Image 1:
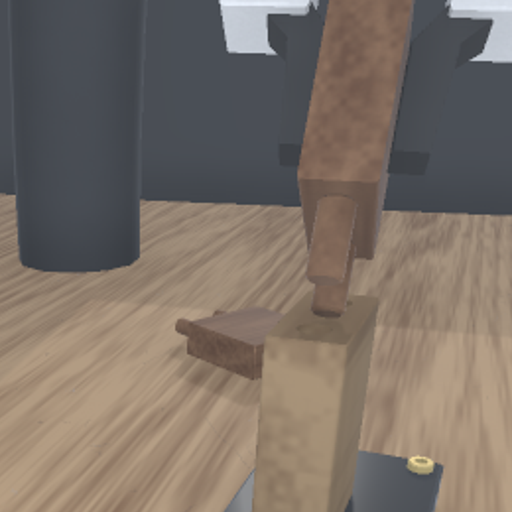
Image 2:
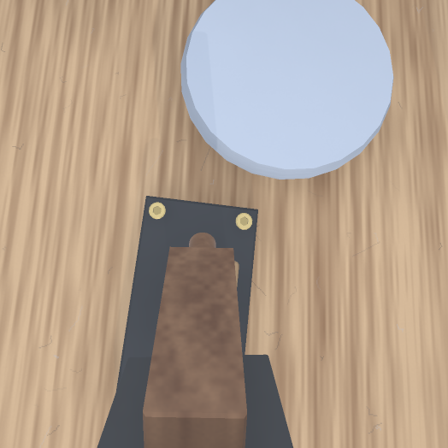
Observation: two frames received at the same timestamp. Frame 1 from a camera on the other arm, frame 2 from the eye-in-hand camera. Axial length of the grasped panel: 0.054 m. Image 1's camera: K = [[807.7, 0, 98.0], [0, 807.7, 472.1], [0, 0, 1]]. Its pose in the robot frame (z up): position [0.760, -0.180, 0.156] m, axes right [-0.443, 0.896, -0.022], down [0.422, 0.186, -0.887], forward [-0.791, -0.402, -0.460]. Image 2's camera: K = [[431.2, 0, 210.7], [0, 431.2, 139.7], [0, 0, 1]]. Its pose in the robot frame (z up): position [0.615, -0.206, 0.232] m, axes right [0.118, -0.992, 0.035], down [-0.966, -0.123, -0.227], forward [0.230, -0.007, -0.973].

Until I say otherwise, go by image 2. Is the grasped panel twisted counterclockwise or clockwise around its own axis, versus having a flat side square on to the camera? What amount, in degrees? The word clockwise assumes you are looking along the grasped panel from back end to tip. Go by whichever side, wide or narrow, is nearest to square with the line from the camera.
1 degree counterclockwise

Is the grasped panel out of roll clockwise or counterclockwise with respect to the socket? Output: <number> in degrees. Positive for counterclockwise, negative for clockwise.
6

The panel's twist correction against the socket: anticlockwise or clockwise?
The twist correction is clockwise.

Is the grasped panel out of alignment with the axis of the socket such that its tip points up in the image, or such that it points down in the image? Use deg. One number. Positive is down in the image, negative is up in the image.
-32

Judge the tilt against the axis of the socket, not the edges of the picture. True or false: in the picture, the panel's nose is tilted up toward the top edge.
True

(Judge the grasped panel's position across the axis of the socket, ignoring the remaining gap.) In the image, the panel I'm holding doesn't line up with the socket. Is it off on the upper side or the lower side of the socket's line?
upper

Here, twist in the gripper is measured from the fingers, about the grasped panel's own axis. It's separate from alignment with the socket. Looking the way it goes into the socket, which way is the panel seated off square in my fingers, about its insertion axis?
Clockwise

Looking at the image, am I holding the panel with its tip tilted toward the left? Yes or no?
No
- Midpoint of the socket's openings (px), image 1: (325, 315)
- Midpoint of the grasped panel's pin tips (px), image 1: (325, 298)
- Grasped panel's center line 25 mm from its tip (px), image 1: (348, 171)
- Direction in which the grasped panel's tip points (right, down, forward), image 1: [-0.19, 0.98, -0.04]
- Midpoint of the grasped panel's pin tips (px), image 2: (201, 277)
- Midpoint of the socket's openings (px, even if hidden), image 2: (203, 328)
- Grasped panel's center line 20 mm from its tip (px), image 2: (199, 335)
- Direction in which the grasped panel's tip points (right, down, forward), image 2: [0.00, -0.33, 0.95]
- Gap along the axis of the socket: 7.2 mm
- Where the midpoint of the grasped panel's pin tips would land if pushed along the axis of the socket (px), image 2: (201, 275)
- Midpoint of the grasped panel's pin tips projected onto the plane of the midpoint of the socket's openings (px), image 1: (321, 334)

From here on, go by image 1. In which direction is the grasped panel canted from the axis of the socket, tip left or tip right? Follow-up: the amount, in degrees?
4 degrees left

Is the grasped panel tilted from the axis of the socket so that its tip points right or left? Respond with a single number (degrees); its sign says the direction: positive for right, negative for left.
-4

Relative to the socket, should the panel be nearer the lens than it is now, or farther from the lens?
Farther

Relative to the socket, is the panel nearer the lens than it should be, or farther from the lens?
Nearer
